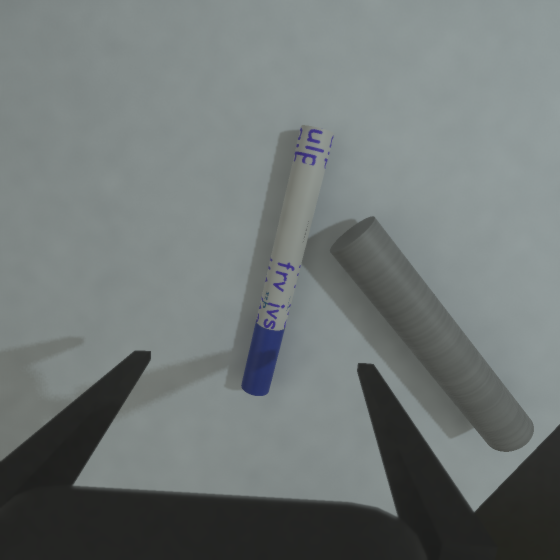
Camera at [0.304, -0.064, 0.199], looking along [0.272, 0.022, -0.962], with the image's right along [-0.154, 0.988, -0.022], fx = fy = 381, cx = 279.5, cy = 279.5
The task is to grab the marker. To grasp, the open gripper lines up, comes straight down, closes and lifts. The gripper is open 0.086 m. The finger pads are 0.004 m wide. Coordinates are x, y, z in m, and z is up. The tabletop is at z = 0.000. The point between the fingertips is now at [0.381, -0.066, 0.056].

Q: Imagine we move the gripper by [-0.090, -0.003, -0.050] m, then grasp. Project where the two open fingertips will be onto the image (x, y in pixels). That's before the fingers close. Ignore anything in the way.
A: [192, 138] and [371, 147]

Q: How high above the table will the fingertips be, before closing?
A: 0.005 m

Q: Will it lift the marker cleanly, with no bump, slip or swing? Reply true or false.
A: true

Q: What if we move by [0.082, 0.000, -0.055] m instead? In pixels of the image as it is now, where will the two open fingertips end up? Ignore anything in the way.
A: [173, 433] and [313, 441]

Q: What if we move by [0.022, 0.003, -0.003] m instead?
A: [157, 397] and [352, 408]

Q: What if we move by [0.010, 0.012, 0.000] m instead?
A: [177, 380] and [379, 392]

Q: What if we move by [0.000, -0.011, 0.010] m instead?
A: [115, 363] and [334, 375]

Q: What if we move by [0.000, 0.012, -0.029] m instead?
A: [195, 331] and [370, 341]

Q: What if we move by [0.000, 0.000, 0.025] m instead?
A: [126, 387] and [369, 401]
